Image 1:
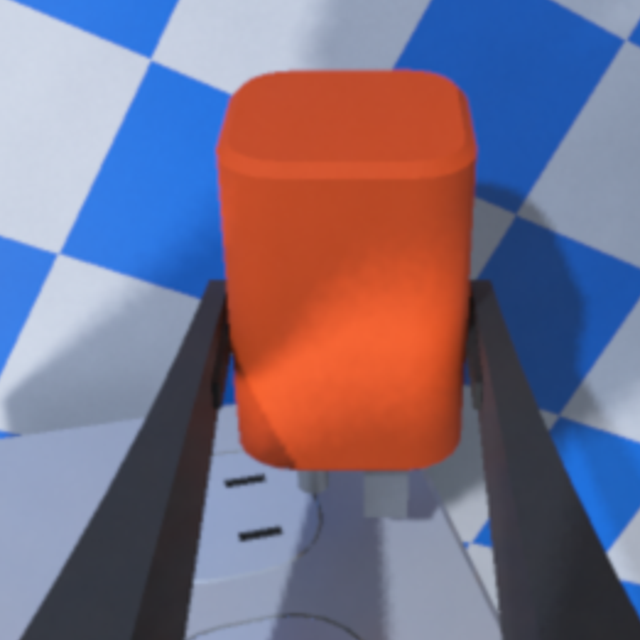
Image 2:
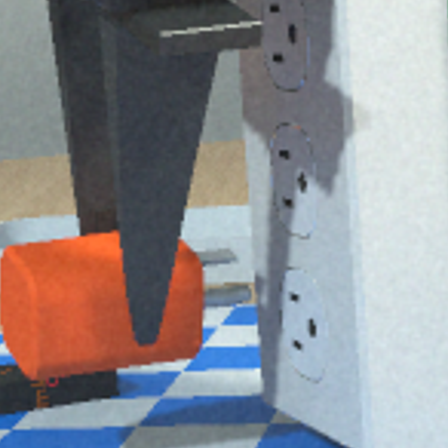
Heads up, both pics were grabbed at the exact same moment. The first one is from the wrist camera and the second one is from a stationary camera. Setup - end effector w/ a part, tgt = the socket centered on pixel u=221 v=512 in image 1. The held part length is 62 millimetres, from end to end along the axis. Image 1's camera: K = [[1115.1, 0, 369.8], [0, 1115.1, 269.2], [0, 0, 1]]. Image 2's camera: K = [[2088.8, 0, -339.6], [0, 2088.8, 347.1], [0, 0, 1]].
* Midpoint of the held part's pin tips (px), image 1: (351, 485)
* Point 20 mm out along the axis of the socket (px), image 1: (216, 412)
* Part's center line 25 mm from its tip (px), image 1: (350, 352)
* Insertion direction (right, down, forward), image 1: [-0.04, 0.86, 0.51]
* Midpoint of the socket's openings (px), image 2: (303, 324)
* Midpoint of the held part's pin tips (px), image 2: (240, 284)
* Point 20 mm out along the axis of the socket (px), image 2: (227, 334)
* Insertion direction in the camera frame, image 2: [0.99, -0.13, 0.05]
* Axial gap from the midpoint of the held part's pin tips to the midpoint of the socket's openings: 9.4 mm
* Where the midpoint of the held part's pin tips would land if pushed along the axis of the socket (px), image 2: (274, 279)
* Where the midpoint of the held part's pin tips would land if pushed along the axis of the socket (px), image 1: (350, 531)

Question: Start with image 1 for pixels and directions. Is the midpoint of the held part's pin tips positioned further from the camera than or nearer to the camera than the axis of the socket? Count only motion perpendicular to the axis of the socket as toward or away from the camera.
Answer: Nearer

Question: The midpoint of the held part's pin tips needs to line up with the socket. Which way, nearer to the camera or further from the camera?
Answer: Further

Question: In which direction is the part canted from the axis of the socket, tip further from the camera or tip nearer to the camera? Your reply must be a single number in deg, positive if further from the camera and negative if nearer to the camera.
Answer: 1

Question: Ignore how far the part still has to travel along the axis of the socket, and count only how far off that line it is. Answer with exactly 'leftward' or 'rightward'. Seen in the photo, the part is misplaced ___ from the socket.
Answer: rightward

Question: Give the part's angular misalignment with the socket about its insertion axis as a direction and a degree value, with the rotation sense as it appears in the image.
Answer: clockwise 16 deg

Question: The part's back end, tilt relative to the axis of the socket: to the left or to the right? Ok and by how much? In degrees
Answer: Left, 2°

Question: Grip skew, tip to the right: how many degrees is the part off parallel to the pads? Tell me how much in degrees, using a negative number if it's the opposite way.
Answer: 0
